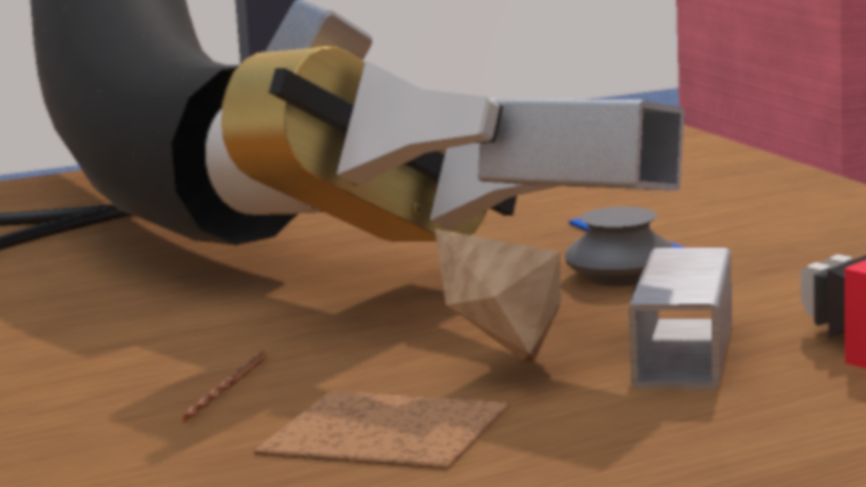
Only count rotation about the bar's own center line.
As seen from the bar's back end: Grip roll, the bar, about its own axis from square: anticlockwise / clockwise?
clockwise
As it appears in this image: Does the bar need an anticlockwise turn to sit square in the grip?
no
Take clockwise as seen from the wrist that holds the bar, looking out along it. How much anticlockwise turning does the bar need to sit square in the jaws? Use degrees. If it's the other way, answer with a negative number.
17
